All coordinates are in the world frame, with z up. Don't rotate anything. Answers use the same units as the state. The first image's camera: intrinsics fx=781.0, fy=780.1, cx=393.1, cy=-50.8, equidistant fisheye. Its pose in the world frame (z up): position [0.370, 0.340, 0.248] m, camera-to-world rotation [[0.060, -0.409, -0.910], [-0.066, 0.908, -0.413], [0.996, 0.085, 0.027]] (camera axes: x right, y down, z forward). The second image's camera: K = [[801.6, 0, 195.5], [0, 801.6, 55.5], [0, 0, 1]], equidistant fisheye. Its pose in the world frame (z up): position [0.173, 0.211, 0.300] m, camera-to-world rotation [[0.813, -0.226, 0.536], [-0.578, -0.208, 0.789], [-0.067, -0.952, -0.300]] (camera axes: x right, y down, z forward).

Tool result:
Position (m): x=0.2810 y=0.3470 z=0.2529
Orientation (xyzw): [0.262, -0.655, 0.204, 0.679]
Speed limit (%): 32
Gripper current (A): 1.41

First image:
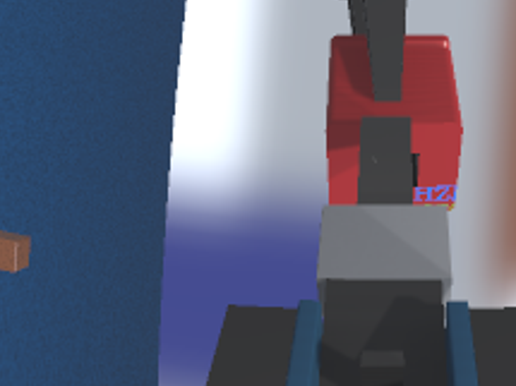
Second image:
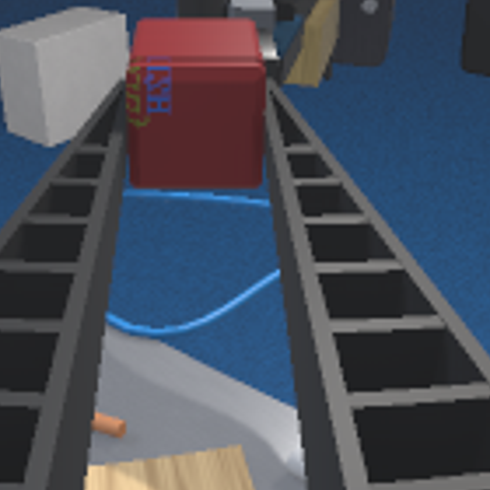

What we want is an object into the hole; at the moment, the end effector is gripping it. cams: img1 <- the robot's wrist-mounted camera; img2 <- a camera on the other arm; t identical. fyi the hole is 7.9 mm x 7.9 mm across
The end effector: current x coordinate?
0.2810 m
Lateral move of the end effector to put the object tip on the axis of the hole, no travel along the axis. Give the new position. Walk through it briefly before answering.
Now at x=0.2810 y=0.3470 z=0.2529
Move by x=-0.0090 y=0.0063 z=0.0021
x: 0.2810 - 0.0090 = 0.2720
y: 0.3470 + 0.0063 = 0.3533
z: 0.2529 + 0.0021 = 0.2550
Final answer: x=0.2720 y=0.3533 z=0.2550
